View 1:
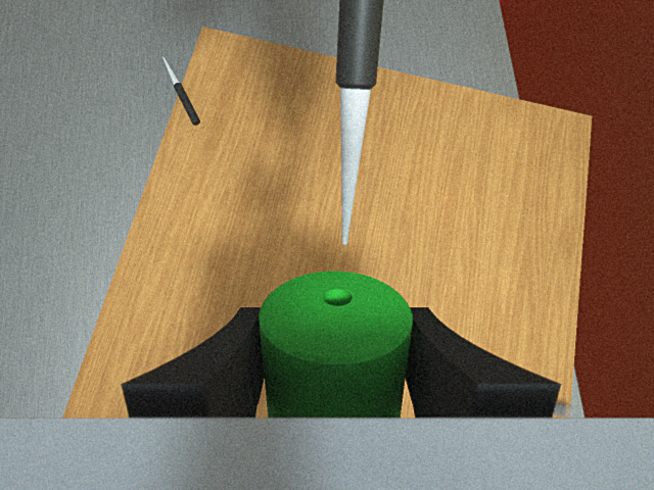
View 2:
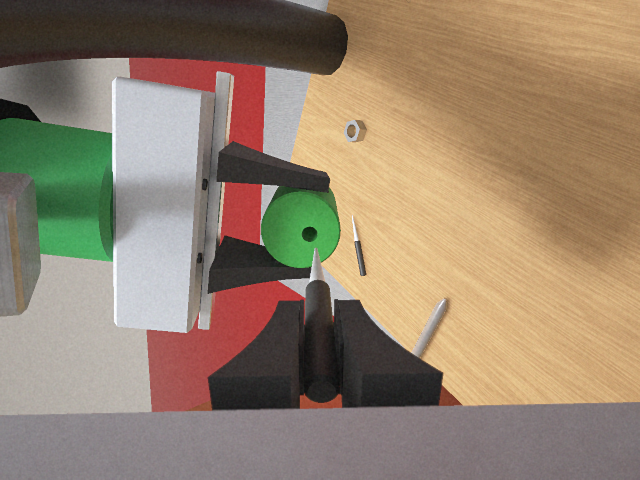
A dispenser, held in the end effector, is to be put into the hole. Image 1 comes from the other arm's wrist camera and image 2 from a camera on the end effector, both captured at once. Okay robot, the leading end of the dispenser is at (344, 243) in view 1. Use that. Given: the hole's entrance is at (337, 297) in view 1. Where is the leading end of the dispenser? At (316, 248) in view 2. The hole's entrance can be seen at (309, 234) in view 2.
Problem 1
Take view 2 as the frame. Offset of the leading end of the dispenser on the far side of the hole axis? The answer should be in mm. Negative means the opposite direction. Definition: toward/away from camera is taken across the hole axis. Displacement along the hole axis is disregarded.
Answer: +2
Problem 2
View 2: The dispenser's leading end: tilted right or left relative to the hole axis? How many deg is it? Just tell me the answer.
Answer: left, 1°
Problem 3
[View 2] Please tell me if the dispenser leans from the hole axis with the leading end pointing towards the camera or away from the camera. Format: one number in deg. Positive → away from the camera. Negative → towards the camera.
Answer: -3
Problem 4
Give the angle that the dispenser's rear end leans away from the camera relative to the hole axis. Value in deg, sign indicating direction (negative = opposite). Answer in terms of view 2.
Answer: +3
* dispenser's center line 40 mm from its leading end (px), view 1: (356, 67)
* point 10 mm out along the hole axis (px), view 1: (338, 263)
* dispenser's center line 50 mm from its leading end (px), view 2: (318, 311)
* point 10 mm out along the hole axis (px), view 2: (309, 241)
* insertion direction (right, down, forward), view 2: [-0.01, -0.33, 0.95]
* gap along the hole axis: 14 mm
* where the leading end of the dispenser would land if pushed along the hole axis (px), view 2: (316, 238)
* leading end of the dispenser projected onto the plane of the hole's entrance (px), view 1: (343, 290)
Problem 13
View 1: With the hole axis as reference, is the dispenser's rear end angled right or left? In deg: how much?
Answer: right, 2°
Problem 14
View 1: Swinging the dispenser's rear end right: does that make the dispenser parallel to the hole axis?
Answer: no
